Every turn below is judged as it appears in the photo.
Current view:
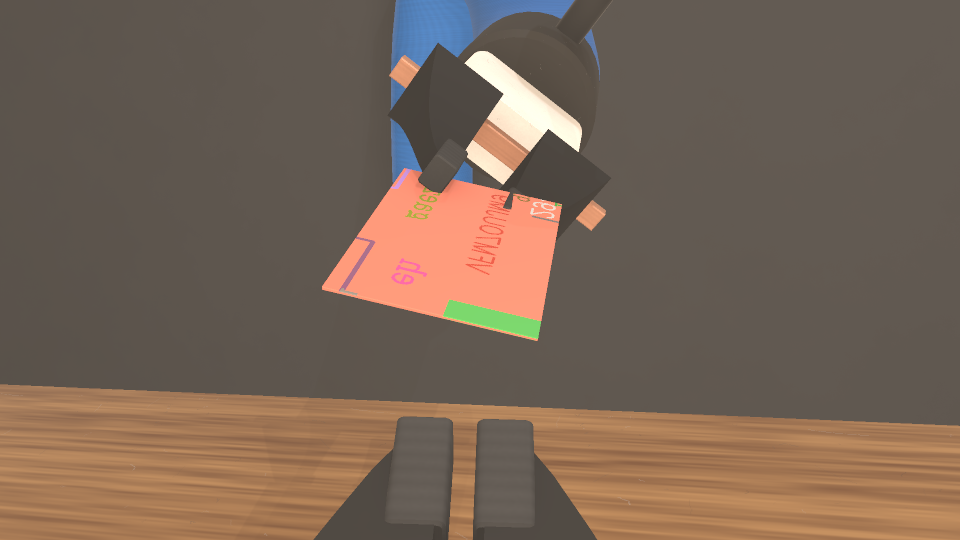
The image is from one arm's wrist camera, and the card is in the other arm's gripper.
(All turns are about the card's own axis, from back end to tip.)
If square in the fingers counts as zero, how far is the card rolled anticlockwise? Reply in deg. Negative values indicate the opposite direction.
+26
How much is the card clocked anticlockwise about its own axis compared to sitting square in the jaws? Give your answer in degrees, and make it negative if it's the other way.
+26
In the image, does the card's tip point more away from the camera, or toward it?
toward
